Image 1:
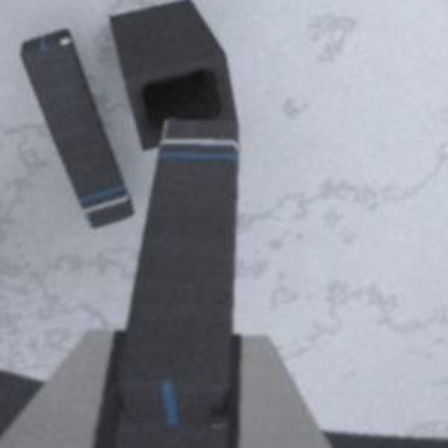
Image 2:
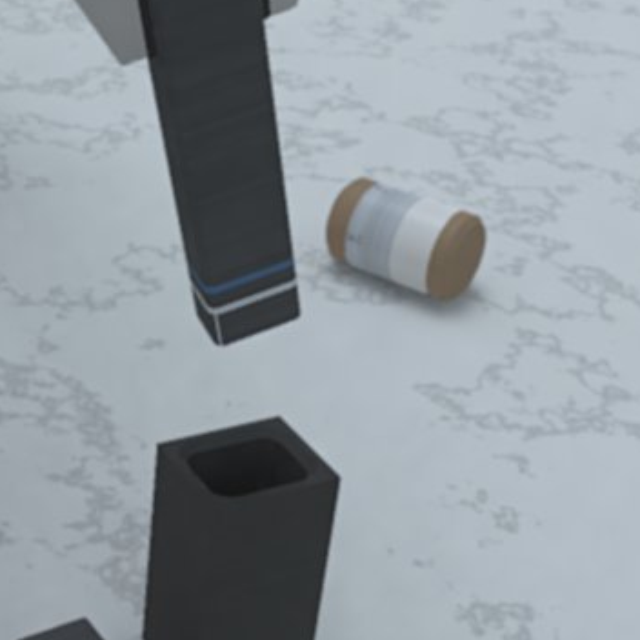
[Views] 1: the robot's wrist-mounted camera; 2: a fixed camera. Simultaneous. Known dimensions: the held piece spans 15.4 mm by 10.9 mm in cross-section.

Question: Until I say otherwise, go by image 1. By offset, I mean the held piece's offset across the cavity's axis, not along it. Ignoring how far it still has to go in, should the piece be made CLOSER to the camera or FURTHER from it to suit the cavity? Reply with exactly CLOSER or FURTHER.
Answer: FURTHER
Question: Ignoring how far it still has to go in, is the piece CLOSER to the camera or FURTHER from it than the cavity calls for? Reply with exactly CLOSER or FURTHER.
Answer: CLOSER
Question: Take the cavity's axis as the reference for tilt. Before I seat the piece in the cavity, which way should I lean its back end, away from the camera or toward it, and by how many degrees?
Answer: Toward the camera, by 2 degrees.
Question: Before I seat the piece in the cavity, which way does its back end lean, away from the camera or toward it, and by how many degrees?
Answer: Away from the camera, by 2 degrees.
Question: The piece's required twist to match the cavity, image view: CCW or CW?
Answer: CCW
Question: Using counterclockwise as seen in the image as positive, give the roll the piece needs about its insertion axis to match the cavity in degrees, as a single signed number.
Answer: 7
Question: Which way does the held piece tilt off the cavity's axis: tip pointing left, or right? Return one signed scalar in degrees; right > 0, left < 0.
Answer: 17
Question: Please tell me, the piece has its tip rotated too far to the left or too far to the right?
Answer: Too far to the right.
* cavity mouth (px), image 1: (183, 103)
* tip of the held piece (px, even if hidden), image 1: (202, 138)
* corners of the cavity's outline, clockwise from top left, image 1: (139, 87), (216, 68), (225, 119), (152, 138)
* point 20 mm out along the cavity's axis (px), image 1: (200, 143)
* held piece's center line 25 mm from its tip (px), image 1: (193, 220)
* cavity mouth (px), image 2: (248, 459)
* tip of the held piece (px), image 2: (248, 317)
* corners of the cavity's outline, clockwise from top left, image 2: (180, 449), (273, 427), (316, 470), (220, 495)
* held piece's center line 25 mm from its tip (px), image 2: (229, 195)
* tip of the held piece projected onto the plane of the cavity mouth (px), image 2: (234, 446)
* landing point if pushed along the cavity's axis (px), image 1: (179, 87)
